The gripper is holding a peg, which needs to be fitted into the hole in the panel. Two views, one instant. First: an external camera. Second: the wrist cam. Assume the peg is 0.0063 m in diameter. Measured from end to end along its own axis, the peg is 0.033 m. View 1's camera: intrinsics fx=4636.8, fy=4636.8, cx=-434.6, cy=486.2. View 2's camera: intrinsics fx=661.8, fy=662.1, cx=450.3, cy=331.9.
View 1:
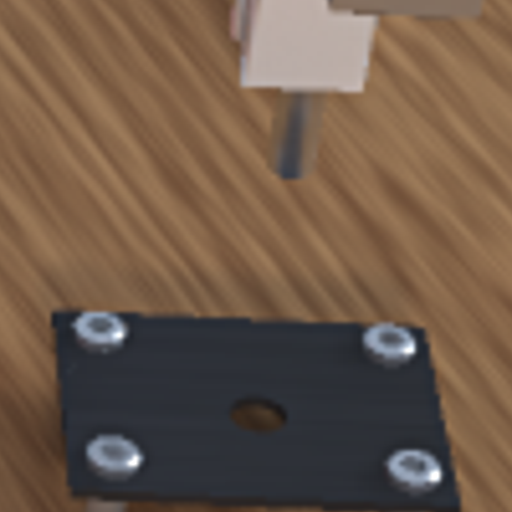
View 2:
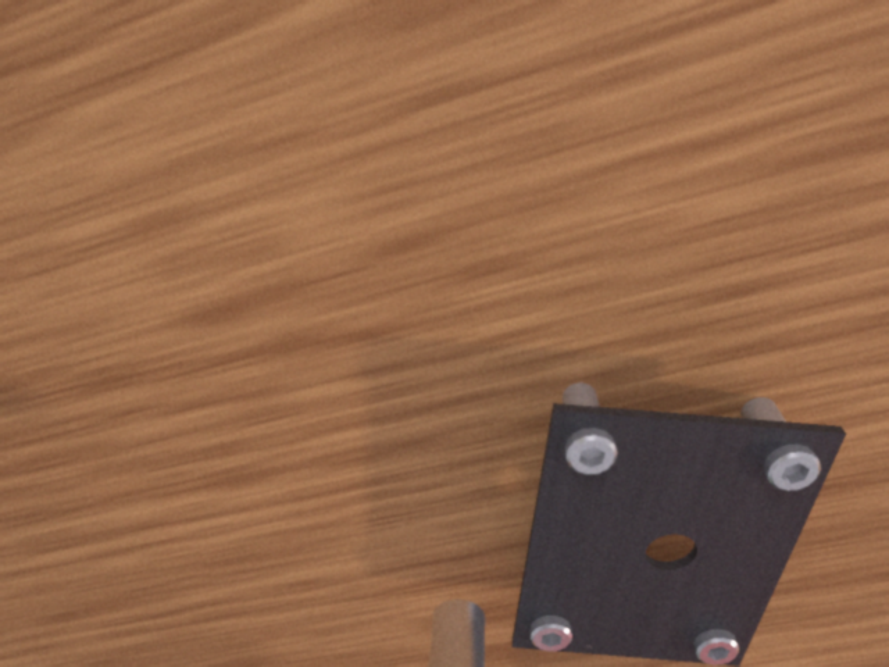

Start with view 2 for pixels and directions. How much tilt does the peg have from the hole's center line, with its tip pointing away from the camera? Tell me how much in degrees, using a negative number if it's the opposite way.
0

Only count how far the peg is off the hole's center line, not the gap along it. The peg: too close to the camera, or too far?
Too close

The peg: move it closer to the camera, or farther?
Farther

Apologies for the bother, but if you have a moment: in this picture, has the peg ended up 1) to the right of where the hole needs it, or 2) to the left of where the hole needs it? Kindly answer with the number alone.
2

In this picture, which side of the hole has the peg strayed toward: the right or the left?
It has strayed toward the left.

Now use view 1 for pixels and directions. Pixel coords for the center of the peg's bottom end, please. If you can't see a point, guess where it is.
(289, 167)

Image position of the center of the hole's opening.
(258, 414)

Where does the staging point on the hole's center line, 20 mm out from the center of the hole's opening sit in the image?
(279, 285)

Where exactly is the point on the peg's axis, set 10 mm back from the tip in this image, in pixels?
(300, 102)

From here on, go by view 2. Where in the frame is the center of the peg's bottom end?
(458, 614)

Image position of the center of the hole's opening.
(671, 552)

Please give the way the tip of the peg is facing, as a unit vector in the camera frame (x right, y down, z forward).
[0.05, -0.50, 0.87]

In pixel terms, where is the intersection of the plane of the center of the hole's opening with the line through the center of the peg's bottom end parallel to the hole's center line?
(463, 511)

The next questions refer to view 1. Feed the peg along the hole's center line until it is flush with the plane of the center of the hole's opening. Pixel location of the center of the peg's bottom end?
(272, 273)

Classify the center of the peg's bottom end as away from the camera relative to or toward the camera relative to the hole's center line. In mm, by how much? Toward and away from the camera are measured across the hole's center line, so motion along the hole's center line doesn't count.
away, 30.9 mm

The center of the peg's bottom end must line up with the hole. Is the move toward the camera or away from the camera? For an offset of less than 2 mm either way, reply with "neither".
toward
